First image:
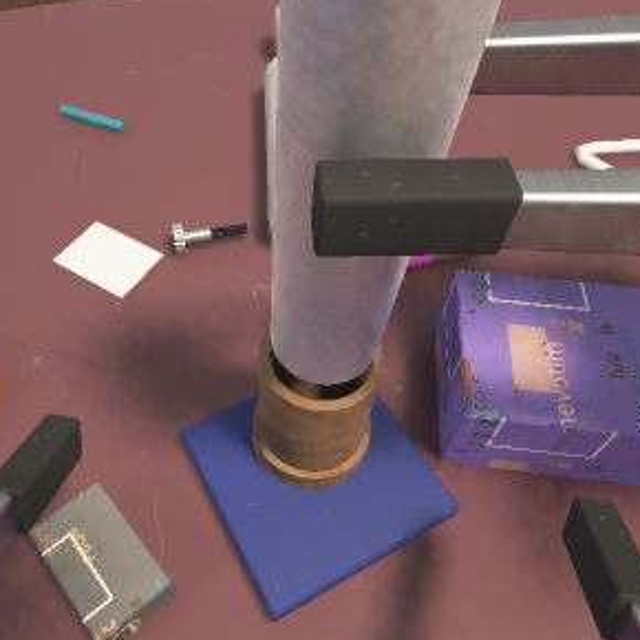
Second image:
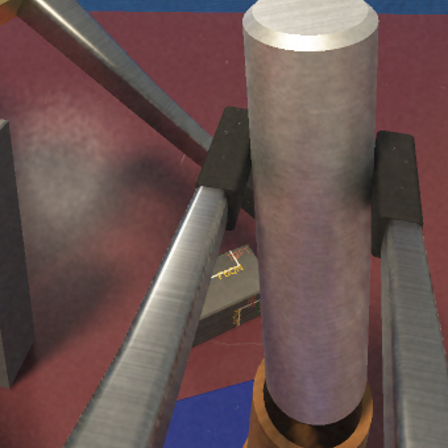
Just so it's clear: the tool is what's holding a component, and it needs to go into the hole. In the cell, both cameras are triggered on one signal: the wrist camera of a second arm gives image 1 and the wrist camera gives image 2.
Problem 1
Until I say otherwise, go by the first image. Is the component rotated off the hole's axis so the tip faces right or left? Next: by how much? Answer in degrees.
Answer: left, 1 degree
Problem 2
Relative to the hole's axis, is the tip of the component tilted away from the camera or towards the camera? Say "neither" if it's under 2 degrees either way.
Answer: away
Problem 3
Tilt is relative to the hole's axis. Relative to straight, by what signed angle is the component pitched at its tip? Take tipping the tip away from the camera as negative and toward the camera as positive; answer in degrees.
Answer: -7°
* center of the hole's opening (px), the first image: (321,355)
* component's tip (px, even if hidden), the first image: (323,338)
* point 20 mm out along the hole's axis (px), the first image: (327,307)
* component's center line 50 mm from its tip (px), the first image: (347,207)
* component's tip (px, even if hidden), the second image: (315,376)
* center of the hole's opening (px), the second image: (312,394)
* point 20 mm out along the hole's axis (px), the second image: (321,343)
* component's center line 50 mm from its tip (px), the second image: (313,229)
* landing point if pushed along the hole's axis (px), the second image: (312,394)
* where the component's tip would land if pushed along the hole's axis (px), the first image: (321,355)
